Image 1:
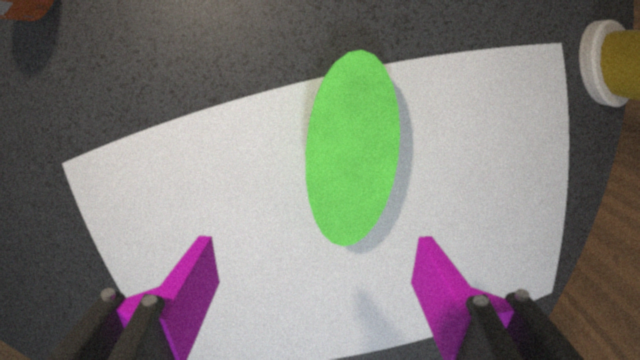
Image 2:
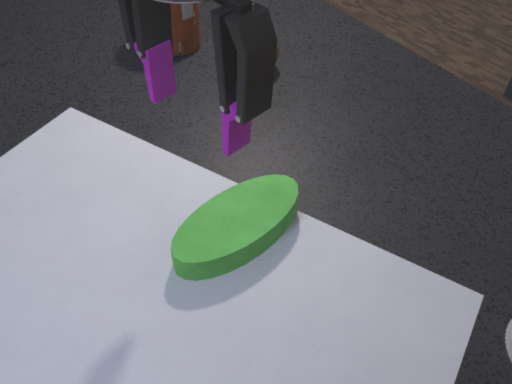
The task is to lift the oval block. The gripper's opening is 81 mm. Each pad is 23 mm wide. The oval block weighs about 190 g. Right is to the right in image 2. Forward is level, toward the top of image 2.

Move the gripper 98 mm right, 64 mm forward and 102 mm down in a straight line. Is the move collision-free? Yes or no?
Yes
